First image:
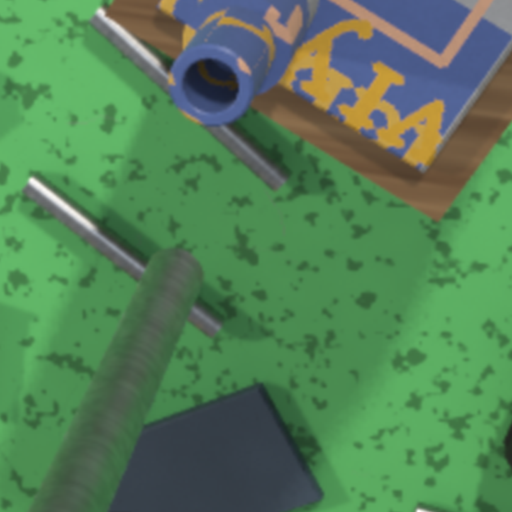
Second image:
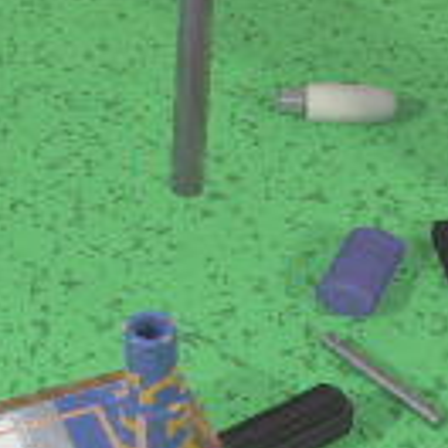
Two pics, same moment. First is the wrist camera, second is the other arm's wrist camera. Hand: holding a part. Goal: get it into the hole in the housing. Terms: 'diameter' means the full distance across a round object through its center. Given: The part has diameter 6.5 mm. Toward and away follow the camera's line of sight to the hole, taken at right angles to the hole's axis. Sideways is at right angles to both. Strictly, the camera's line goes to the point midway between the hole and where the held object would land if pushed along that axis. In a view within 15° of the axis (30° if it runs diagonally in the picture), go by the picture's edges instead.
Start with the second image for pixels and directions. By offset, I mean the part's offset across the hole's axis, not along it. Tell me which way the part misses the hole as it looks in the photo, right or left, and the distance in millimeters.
Right, 8.2 millimeters
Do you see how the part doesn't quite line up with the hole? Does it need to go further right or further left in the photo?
It needs to go further left.
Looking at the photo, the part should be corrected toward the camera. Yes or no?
Yes
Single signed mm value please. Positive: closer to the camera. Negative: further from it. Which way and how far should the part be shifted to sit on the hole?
11.0
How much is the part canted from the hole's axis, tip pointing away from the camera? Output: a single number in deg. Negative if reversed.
-4
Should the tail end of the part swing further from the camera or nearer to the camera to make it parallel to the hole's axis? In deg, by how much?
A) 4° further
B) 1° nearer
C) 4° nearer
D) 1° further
C
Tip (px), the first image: x=175, y=272
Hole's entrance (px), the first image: x=210, y=86
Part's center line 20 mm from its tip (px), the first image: x=130, y=372
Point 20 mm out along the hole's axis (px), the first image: x=173, y=144
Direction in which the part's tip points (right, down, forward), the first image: [0.24, -0.45, 0.86]
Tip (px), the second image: x=187, y=189
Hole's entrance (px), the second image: x=149, y=326
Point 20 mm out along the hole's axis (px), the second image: x=145, y=243
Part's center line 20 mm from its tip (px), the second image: x=191, y=95
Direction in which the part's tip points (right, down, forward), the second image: [-0.07, 0.84, 0.54]
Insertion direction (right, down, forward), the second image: [-0.02, 0.80, 0.59]
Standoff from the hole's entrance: 0.0243 m
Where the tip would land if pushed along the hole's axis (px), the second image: x=189, y=289
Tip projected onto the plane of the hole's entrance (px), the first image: x=218, y=190
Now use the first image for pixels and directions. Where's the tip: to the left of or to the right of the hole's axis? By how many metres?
Right, 0.0073 m
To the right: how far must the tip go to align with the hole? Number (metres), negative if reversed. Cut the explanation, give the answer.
-0.0073
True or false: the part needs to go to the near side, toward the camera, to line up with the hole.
True
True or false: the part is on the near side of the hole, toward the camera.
False
